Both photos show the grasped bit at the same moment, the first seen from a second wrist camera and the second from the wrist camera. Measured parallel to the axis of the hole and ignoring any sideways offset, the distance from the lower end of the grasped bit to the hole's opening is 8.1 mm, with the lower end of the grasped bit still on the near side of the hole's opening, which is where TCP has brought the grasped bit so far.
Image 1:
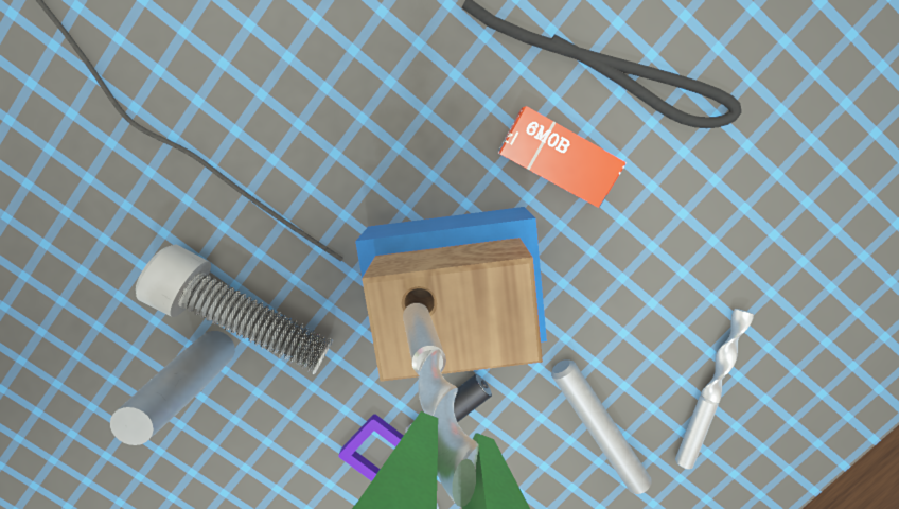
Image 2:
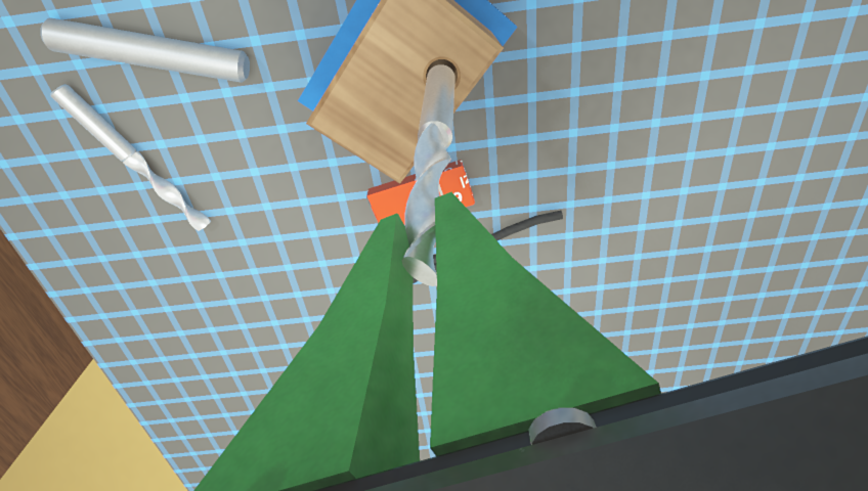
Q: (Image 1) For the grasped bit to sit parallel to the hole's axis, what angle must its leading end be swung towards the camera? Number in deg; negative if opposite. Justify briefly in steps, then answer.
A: Leading end at [415, 315]
50 mm back along its center line: [433, 375]
If it were straight, that would be at [403, 384]
The difference has a component of 12.3 px nearer to the camera
At about 3.5 px/mm, that's 12.3 / 3.5 = 3.5 mm
Its back end leans asin(3.5 / 50) = 4° that way, so its leading end points further from the camera
Final answer: 4

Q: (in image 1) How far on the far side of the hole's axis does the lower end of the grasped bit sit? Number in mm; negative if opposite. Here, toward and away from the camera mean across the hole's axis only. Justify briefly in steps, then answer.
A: Image 1: leading end at [415, 315], hole at [419, 303]
Image 2: leading end at [441, 77], hole at [441, 76]
Let g be the gap along the axis, d the offset away from image 1's camera, and s the offset to the right in image 1
s ≈ -0.4 mm
In image 1 it looks 4.3 mm out along the axis: 0.34 g + 0.94 d = 4.3
In image 2 it looks 0.4 mm out along the axis: 0.24 g - 0.87 d + 0.42 s = 0.4
Solving: g = 8.2 mm, d = 1.6 mm
Final answer: 1.6

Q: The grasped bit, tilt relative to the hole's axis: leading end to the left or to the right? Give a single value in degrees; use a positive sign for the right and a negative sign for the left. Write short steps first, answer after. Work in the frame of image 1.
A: Leading end at [415, 315]
50 mm back along its center line: [433, 375]
If it were straight, that would be at [403, 384]
The difference has a component of 28.2 px to the right
At about 3.83 px/mm, that's 28.2 / 3.83 = 7.4 mm
Its back end leans asin(7.4 / 50) = 9° that way, so its leading end points to the left
Final answer: -9
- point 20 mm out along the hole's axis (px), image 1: [415, 323]
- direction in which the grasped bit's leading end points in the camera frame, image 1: [-0.16, -0.18, 0.97]
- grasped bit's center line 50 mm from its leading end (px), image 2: [433, 153]
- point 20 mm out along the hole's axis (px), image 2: [444, 91]
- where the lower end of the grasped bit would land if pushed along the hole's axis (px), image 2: [440, 71]
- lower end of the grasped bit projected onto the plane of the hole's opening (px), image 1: [417, 307]
